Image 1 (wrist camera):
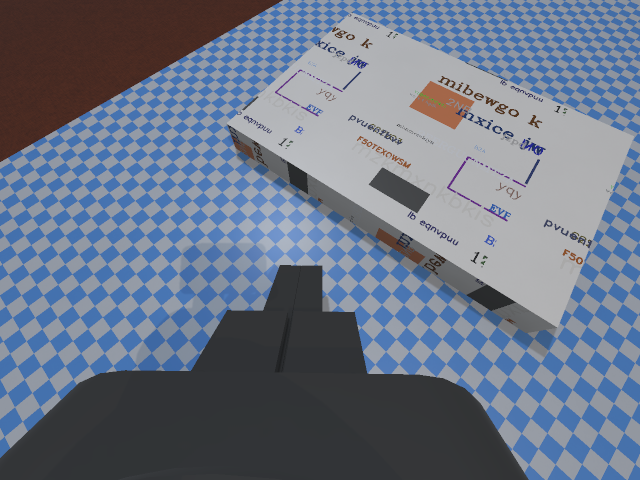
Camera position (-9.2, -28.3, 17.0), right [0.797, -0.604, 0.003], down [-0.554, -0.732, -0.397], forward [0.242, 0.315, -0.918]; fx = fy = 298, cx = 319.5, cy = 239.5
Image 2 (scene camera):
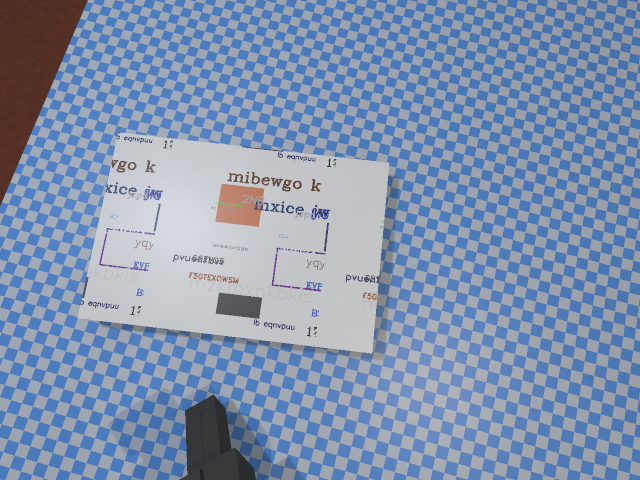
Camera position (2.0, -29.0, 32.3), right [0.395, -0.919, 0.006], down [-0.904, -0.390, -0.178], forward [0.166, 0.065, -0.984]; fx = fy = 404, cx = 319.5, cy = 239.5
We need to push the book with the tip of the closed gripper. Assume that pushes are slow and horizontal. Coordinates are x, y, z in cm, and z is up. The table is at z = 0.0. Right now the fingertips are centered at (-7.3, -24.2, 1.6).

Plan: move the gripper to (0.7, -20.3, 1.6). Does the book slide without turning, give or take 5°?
No

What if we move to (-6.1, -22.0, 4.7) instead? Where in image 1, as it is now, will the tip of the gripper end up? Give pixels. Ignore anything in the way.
(291, 209)

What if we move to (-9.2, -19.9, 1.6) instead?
(229, 238)

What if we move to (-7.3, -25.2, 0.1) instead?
(312, 300)
